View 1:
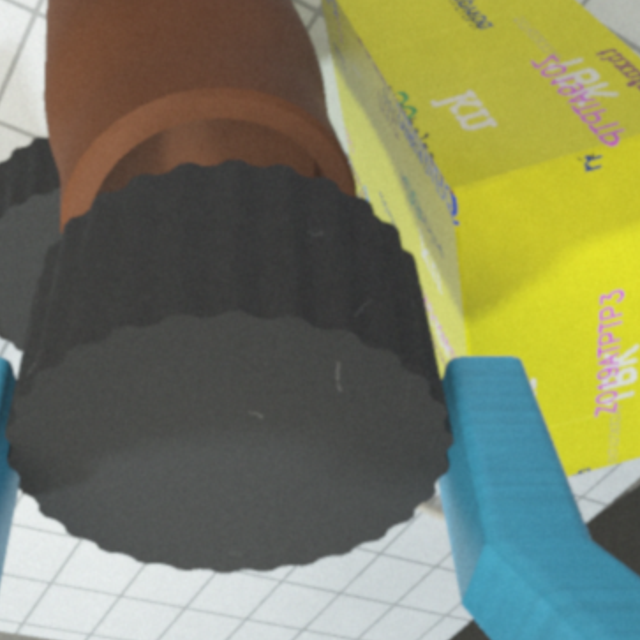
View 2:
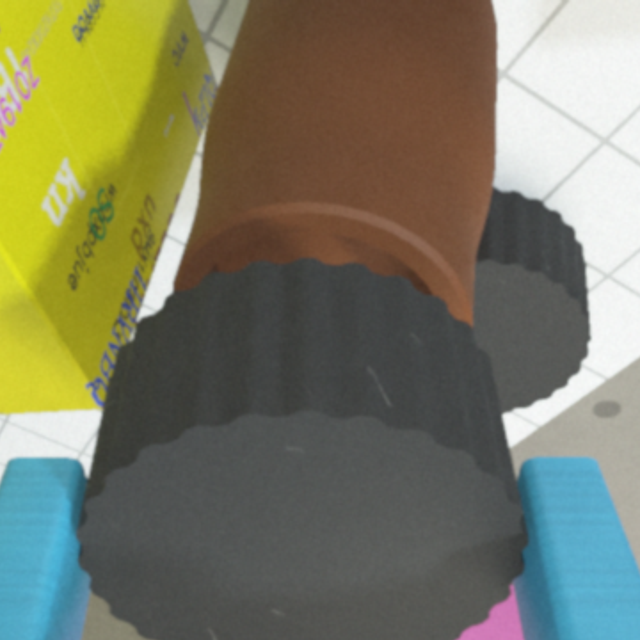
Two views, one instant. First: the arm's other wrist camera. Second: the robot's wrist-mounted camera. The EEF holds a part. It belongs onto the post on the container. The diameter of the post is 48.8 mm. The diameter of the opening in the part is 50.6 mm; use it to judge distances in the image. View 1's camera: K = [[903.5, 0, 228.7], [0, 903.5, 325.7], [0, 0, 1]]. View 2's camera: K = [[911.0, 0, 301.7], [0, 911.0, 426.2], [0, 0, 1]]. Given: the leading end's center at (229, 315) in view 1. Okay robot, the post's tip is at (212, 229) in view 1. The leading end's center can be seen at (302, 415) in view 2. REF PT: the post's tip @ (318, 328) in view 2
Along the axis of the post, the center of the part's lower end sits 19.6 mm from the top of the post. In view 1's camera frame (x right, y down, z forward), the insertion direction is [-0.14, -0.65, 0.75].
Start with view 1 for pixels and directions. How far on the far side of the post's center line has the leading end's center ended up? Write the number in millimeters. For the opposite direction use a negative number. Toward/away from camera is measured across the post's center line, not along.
2
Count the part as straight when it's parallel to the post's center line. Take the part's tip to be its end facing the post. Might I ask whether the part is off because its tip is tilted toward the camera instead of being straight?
Yes
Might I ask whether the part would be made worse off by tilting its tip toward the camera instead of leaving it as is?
Yes
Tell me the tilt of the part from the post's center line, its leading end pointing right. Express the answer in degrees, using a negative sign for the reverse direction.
9
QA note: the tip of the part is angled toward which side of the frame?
Right
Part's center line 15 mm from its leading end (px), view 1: (229, 394)
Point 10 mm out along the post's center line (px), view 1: (221, 266)
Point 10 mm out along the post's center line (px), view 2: (310, 375)
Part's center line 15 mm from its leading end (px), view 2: (302, 495)
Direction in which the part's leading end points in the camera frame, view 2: [0.00, -0.73, 0.69]
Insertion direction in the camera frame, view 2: [0.14, -0.78, 0.61]
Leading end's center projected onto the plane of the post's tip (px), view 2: (319, 320)
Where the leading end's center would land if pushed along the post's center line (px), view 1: (212, 239)
